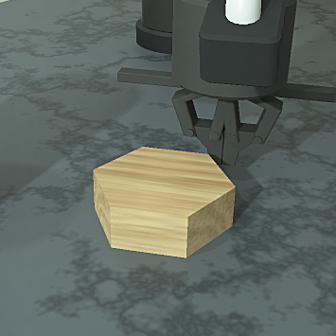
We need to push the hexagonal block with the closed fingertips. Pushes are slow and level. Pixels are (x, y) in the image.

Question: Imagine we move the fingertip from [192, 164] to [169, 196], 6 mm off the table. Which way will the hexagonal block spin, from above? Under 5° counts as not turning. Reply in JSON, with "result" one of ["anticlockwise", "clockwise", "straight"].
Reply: {"result": "straight"}
